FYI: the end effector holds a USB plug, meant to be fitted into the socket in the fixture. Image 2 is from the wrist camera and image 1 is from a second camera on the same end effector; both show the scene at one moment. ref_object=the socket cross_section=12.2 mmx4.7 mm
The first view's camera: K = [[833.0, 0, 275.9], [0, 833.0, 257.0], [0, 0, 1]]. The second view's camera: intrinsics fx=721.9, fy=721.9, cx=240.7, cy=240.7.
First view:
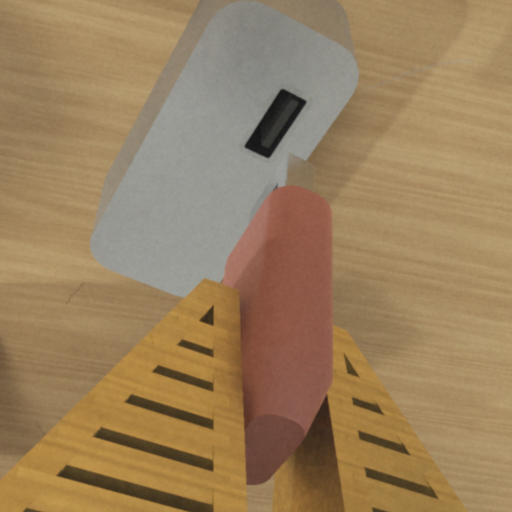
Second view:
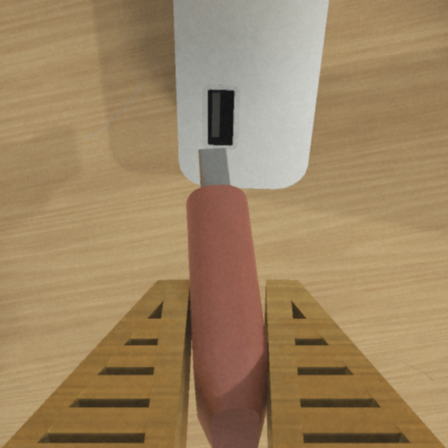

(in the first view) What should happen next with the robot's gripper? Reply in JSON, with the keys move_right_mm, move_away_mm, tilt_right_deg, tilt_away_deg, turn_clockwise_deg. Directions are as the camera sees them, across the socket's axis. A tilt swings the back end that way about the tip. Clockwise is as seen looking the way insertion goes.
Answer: {"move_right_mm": -0.6, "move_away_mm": -0.7, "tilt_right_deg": 4, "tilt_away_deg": 3, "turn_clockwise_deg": 2}

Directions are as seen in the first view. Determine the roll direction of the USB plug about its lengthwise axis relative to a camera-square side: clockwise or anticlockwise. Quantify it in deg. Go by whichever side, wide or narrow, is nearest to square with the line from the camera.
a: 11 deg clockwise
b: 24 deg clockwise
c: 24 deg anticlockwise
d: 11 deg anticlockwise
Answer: b
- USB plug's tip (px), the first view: (281, 189)
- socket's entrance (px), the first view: (274, 124)
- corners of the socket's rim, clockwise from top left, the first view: (281, 87), (307, 101), (268, 159), (243, 147)
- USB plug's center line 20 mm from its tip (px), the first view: (274, 277)
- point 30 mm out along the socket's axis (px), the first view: (279, 245)
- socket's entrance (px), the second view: (220, 118)
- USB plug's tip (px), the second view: (213, 176)
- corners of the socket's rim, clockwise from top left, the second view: (207, 89), (234, 89), (232, 145), (207, 145)
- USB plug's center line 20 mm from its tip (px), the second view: (221, 266)
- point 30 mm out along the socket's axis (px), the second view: (216, 235)
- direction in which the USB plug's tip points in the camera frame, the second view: [-0.08, -0.71, 0.70]
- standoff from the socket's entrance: 16.6 mm
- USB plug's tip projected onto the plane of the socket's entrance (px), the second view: (216, 117)
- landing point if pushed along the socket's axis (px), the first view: (278, 128)

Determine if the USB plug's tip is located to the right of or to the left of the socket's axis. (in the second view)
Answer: left

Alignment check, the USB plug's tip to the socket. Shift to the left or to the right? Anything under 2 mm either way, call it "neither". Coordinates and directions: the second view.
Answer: neither
